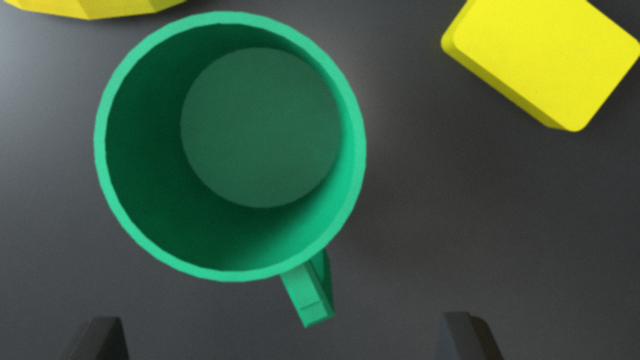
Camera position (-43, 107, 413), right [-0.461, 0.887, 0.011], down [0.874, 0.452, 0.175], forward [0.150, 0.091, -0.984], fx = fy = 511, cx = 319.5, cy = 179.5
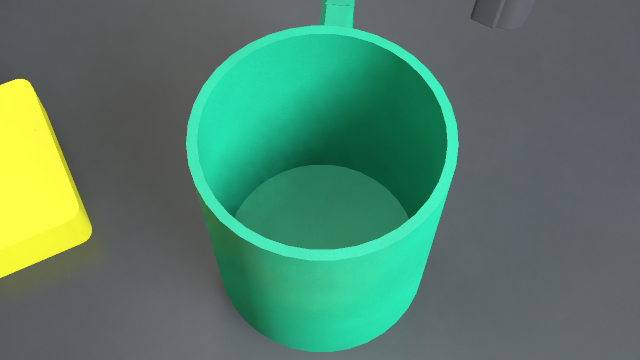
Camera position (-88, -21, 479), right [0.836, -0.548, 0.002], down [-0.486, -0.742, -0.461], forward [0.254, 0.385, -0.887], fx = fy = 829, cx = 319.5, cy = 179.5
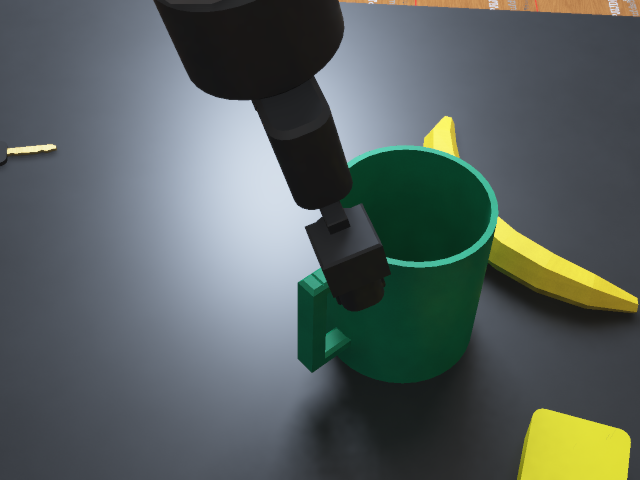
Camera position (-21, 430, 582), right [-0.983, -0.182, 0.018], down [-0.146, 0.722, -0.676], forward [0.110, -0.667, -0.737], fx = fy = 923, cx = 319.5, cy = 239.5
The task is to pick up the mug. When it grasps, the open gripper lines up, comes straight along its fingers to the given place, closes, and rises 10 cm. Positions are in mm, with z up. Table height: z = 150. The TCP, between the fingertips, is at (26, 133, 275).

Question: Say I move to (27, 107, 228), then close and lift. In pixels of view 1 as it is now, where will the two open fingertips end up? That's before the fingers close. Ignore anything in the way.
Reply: (107, 255) and (347, 252)

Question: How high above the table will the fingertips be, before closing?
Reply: 78 mm

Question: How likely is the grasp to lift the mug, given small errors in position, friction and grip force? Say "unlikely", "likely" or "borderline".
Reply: likely
